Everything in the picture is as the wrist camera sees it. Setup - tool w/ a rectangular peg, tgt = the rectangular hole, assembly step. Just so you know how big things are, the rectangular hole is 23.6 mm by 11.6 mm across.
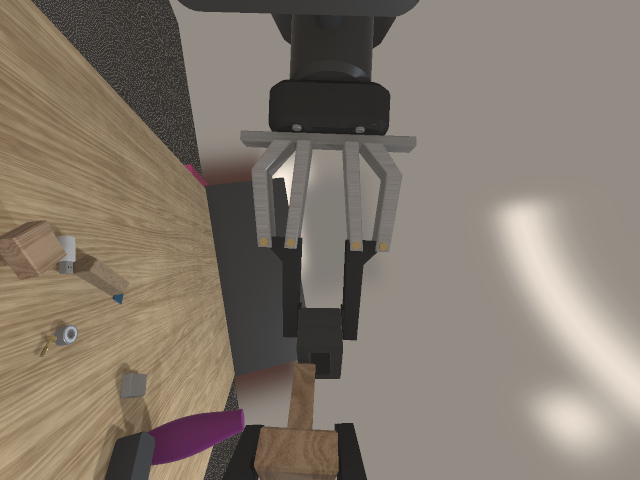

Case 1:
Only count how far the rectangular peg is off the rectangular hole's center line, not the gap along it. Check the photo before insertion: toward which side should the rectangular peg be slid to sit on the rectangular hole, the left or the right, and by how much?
The right, 8.0 mm
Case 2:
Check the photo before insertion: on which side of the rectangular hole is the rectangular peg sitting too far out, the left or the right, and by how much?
The left, 8.0 mm
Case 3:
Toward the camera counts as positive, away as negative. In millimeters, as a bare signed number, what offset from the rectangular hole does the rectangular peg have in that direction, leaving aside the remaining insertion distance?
-8.8
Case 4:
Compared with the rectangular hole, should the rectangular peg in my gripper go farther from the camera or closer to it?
It should go closer to the camera.
